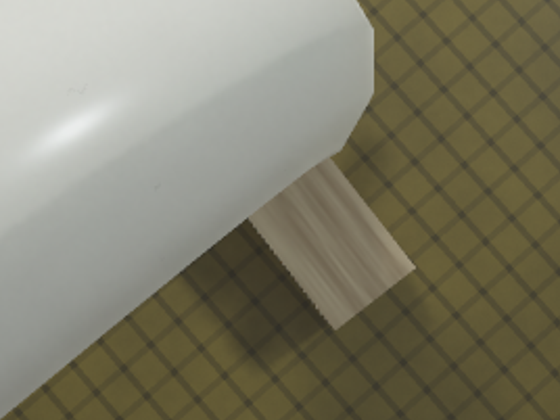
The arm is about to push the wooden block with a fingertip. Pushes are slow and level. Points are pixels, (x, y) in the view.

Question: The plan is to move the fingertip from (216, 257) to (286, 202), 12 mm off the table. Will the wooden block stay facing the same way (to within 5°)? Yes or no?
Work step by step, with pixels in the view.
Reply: In the view, it goes mostly right.
The center of mass is at (325, 239).
The push's line passes above the center of mass.
Pushing right, above the center of mass, turns it clockwise.
Answer: No
